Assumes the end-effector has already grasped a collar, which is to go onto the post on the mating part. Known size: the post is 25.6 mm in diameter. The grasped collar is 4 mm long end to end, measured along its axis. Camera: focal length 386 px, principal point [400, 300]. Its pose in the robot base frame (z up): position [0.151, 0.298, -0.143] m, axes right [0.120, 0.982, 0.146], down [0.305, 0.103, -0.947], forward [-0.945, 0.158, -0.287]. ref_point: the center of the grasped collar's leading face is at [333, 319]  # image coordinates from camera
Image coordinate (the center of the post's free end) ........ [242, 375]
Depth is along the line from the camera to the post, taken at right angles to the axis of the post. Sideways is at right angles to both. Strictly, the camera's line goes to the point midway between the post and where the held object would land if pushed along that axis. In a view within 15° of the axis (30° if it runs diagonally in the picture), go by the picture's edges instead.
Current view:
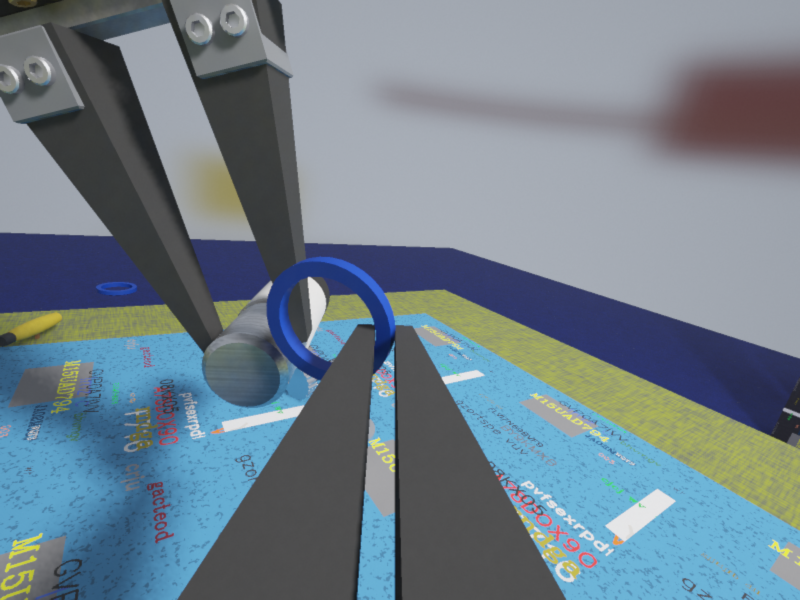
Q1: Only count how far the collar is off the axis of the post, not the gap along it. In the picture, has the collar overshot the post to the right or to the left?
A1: It has overshot to the right.
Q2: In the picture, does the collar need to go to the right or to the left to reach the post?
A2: It needs to go to the left.
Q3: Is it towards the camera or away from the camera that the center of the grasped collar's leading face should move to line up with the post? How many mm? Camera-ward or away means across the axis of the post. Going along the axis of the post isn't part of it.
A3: away, 32.1 mm
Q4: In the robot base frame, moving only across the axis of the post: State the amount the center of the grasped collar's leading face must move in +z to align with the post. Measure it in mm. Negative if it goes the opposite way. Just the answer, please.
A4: -24.0
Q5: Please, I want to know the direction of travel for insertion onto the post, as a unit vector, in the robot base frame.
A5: [-0.99, 0.11, 0.07]
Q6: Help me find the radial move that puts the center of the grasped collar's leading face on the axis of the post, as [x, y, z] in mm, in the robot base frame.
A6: [-4.4, -24.8, -24.0]
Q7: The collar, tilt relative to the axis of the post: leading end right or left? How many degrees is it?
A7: right, 13 degrees
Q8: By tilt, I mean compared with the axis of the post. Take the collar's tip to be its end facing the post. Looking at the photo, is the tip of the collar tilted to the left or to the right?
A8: To the right.
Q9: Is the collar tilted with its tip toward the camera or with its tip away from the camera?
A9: It's tilted 11° with its tip toward the camera.
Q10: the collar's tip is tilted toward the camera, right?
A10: yes
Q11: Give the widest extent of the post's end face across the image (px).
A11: 77 px
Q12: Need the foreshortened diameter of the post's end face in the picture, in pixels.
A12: 62 px
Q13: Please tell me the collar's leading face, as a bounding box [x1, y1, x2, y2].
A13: [275, 256, 395, 375]
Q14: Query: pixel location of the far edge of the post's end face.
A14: [228, 402]
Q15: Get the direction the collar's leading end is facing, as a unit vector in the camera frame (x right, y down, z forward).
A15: [0.29, -0.38, 0.88]
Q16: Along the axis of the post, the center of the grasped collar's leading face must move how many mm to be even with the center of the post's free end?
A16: 5.3 mm
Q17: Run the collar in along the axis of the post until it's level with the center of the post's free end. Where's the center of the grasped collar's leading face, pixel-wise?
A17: [336, 312]
